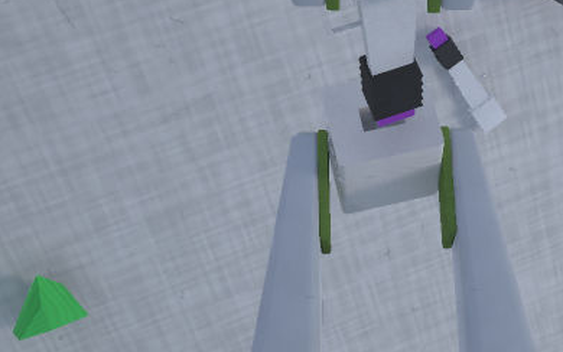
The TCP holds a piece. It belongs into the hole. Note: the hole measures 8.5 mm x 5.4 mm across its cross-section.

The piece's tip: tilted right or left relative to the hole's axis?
Right

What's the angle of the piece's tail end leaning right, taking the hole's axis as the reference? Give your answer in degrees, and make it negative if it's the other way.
-2

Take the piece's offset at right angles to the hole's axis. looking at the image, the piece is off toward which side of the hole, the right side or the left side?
the right side

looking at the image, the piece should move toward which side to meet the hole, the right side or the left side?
the left side

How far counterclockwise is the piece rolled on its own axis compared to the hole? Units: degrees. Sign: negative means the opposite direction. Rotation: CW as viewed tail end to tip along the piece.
7

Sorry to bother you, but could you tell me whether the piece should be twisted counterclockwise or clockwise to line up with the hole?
Clockwise

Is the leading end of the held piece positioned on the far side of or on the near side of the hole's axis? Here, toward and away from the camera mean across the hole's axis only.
Near side

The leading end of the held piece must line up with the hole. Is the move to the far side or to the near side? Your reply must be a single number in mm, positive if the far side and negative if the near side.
1.1
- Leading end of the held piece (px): (393,112)
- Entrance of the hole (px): (381,115)
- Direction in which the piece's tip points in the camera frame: [-0.01, 0.48, 0.88]
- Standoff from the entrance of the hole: 3.3 mm
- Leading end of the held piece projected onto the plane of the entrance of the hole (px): (392,121)
